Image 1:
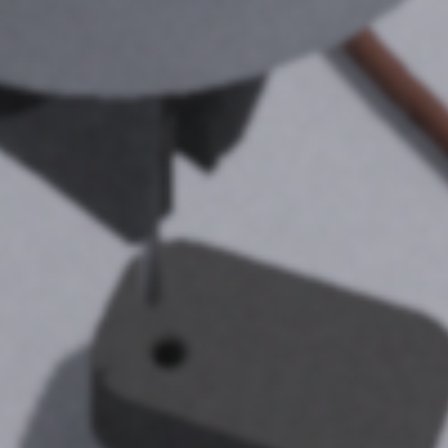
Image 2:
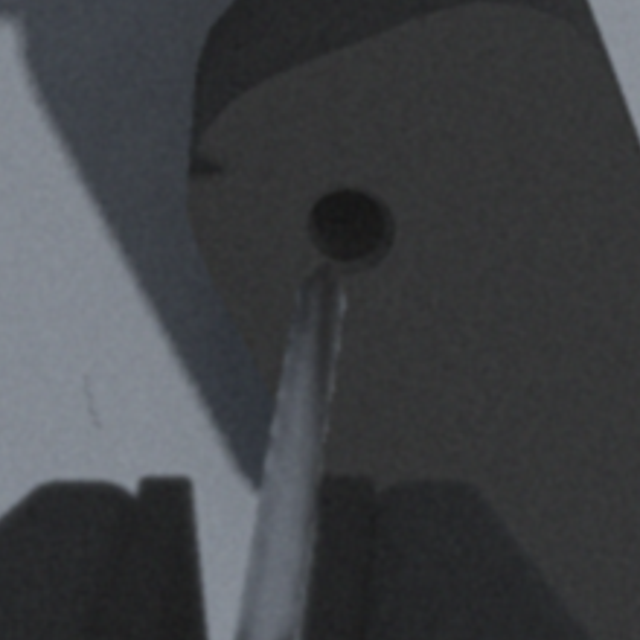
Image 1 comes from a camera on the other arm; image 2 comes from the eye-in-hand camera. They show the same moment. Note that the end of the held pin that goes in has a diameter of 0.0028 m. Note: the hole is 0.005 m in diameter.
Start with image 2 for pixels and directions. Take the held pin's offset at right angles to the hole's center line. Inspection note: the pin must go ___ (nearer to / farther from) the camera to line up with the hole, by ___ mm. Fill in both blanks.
Farther from, 2 mm
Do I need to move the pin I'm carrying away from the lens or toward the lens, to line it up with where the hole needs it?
I need to move it away from the lens.
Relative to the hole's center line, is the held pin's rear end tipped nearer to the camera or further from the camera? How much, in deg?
Further, 1°
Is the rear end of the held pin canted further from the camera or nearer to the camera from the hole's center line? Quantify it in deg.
Further, 1°
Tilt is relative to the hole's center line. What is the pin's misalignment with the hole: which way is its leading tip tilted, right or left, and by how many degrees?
Right, 6 degrees
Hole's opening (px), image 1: (168, 351)
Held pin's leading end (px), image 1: (152, 309)
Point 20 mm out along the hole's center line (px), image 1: (175, 269)
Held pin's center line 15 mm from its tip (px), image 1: (150, 252)
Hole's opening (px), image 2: (346, 230)
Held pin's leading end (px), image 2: (326, 265)
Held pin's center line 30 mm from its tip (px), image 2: (279, 551)
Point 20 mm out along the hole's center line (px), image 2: (357, 382)
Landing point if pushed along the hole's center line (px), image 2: (322, 197)
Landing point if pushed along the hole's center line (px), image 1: (149, 348)
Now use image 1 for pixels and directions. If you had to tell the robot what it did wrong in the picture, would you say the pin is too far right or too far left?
I'd say it's too far left.
